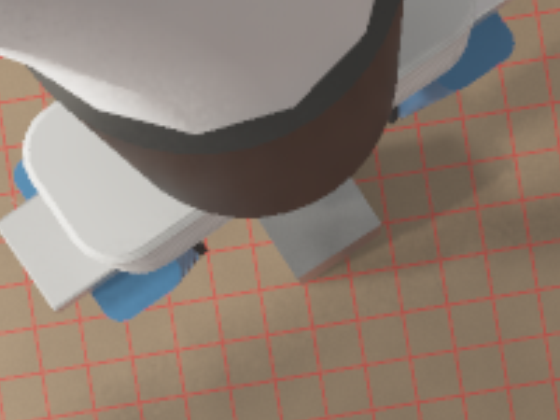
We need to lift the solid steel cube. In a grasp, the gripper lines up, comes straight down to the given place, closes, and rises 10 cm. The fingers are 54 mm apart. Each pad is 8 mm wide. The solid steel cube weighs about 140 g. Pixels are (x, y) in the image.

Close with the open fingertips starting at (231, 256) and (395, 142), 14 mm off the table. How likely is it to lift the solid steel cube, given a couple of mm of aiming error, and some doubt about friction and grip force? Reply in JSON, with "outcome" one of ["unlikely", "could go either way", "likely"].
{"outcome": "likely"}
